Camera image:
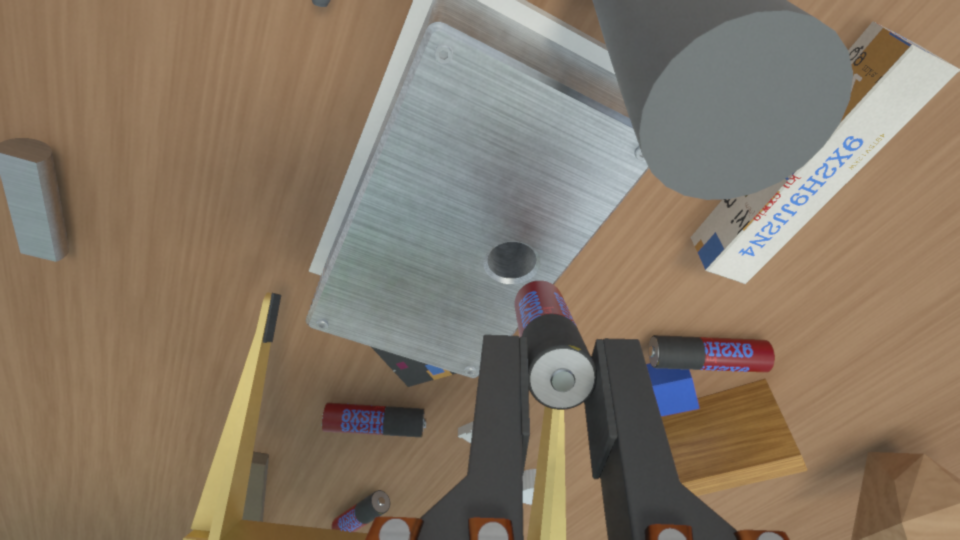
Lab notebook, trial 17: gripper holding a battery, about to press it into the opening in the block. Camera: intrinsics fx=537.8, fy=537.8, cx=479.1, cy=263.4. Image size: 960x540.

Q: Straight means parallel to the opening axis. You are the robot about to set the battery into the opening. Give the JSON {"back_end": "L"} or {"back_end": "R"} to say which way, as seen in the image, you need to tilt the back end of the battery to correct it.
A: {"back_end": "L"}
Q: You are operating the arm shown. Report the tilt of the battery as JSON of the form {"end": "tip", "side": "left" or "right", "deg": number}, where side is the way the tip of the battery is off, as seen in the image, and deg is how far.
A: {"end": "tip", "side": "left", "deg": 3}
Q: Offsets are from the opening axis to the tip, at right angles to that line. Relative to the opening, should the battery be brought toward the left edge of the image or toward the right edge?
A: It should be brought toward the left edge.
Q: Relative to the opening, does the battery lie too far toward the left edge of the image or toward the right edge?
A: It lies too far toward the right edge.
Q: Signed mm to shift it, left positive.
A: 7 mm
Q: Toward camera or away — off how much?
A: 6 mm away from the camera.
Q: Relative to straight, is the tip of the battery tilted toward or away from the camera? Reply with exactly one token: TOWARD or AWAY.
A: AWAY
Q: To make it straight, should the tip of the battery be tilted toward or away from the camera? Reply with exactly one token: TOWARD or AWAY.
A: TOWARD
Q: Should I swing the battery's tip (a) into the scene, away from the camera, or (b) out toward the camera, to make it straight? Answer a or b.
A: b
